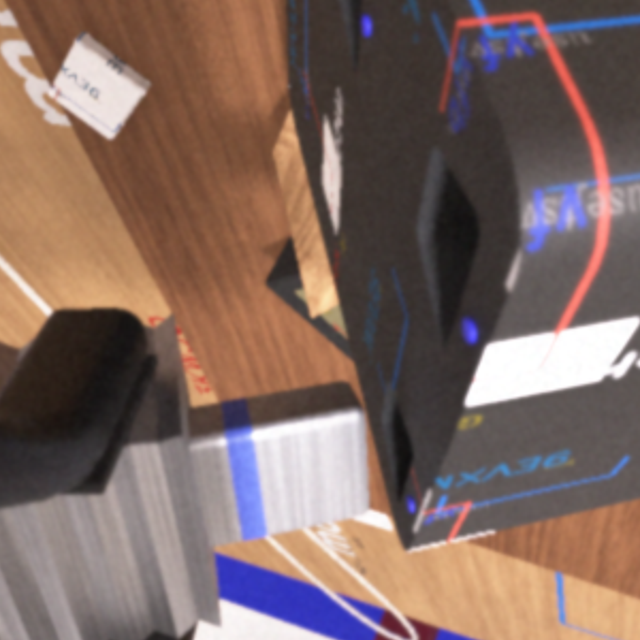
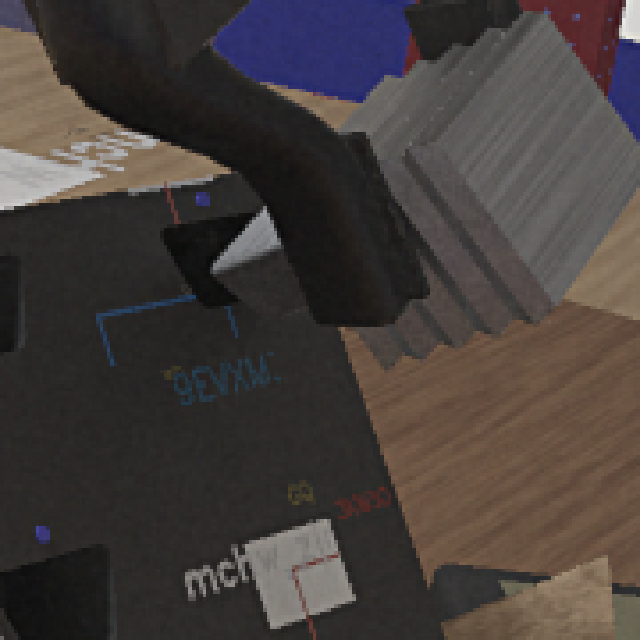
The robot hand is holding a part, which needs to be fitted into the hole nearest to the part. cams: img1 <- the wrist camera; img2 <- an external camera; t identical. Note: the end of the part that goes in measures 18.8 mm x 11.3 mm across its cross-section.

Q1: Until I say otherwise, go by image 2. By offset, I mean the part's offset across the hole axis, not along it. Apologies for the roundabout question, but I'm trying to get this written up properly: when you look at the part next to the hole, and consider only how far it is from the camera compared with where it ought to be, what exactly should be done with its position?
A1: Move it closer to the camera
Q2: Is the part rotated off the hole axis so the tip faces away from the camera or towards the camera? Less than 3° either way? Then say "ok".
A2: ok
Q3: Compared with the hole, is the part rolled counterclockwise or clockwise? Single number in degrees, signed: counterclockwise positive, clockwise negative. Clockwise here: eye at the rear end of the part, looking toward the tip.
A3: 25.8
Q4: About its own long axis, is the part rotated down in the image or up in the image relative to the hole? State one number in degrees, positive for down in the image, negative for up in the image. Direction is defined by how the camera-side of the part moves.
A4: 25.8
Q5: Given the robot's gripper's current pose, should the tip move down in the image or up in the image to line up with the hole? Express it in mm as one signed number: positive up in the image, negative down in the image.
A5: 2.7
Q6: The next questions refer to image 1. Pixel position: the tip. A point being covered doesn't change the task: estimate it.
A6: (358, 438)
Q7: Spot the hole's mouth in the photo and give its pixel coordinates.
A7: (395, 439)
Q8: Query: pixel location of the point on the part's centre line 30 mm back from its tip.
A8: (126, 482)
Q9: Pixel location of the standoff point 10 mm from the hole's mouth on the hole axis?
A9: (319, 454)
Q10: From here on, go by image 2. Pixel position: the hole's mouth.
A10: (222, 261)
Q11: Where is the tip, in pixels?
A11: (265, 265)
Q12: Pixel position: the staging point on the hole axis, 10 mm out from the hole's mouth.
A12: (276, 239)
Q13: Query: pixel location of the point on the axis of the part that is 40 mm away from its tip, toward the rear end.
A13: (511, 169)
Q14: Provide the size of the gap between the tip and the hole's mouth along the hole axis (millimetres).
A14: 4.3 mm
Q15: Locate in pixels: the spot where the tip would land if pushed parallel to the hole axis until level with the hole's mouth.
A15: (243, 274)
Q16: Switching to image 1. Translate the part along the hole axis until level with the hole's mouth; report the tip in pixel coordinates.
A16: (388, 432)
